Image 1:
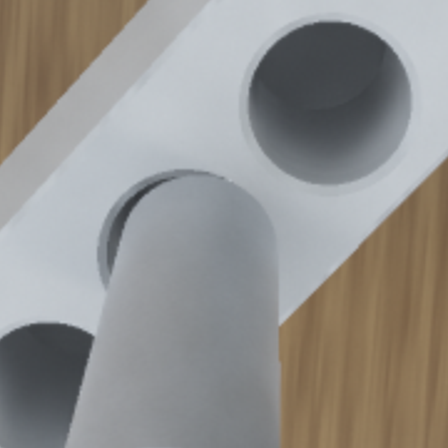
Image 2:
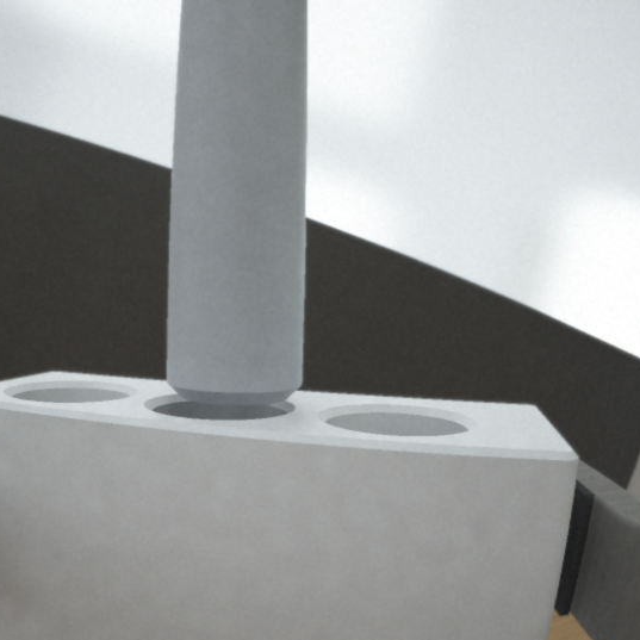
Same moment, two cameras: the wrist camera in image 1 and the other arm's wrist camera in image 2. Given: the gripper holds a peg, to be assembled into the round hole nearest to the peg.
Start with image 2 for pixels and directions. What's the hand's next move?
Move the peg 2 mm to the left and 1 mm further from the camera. Then slide it straight in.
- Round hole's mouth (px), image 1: (186, 257)
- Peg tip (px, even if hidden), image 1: (199, 248)
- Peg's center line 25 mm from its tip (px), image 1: (192, 309)
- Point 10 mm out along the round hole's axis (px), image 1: (183, 280)
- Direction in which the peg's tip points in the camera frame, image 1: [0.01, -0.40, 0.92]
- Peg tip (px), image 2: (234, 396)
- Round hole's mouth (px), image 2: (219, 404)
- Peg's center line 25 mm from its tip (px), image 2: (237, 223)
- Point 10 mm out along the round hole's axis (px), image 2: (221, 336)
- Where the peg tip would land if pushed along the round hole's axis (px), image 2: (233, 406)
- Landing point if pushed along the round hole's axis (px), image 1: (200, 245)

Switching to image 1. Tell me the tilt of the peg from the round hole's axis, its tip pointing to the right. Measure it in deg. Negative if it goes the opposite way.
1
